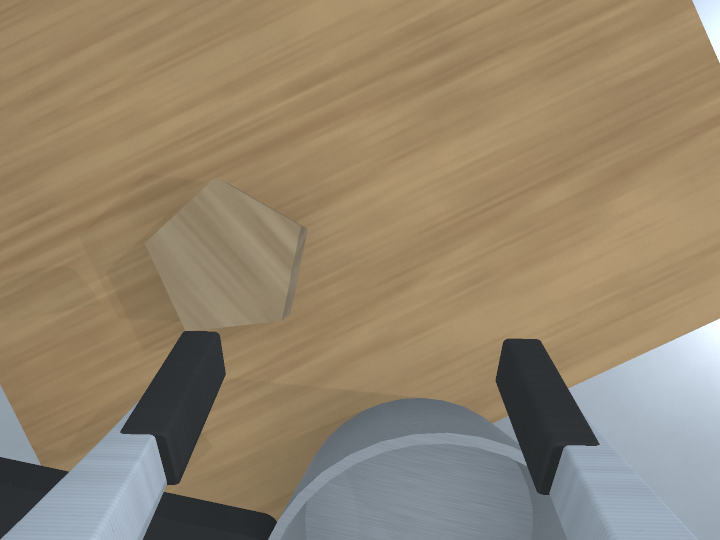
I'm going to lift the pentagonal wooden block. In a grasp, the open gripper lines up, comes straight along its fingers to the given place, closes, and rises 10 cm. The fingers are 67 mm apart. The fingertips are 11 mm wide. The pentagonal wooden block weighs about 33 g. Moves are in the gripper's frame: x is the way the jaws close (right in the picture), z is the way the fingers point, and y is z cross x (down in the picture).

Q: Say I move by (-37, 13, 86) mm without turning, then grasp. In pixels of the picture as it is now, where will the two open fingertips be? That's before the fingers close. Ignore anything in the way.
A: (198, 251) and (355, 255)

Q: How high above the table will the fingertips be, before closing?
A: 6 mm

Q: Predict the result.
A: A finger hits the pentagonal wooden block on the way in.
